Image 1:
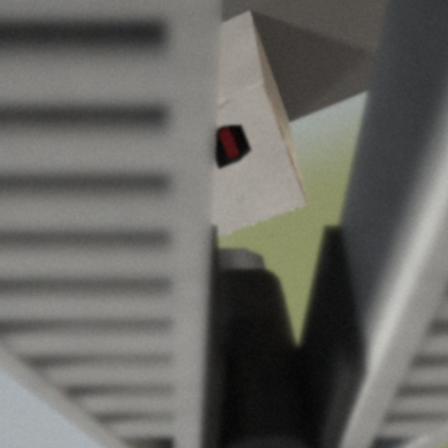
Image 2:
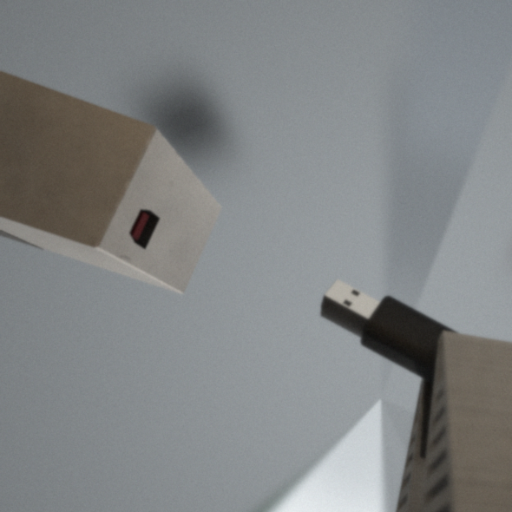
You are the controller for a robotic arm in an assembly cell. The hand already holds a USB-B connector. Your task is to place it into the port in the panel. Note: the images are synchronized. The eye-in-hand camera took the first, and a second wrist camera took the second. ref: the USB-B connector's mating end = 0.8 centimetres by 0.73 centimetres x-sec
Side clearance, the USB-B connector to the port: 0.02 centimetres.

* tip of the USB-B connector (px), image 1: (238, 271)
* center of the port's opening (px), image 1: (228, 144)
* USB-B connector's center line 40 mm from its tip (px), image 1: (260, 423)
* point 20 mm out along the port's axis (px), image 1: (233, 196)
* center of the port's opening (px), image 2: (144, 227)
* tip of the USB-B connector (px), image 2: (329, 295)
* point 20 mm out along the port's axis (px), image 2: (229, 256)
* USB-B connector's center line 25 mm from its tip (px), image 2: (421, 345)
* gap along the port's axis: 45 mm
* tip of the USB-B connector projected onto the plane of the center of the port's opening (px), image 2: (141, 232)
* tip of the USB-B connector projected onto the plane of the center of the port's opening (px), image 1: (226, 139)
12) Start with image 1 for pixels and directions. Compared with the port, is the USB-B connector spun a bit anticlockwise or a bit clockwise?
clockwise
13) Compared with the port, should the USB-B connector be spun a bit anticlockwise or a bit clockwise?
anticlockwise
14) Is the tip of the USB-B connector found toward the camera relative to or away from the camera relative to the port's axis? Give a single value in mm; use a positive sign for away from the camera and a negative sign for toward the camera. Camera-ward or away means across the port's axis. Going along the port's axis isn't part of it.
-1
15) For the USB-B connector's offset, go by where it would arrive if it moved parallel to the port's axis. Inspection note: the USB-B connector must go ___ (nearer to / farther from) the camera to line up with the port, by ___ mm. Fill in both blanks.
Farther from, 1 mm
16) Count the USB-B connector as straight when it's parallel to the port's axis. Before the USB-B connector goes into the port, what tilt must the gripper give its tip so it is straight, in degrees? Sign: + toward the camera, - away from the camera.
+12°
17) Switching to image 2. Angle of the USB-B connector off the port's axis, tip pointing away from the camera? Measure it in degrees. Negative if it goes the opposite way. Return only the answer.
7
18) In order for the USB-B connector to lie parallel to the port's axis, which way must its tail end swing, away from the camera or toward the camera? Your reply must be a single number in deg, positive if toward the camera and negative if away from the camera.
-7
